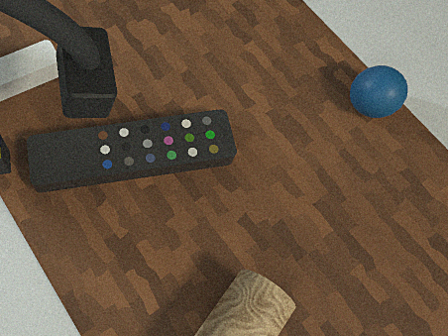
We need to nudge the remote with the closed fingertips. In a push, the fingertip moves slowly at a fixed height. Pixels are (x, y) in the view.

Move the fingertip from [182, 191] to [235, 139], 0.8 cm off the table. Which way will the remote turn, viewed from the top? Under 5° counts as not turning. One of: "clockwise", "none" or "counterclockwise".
counterclockwise
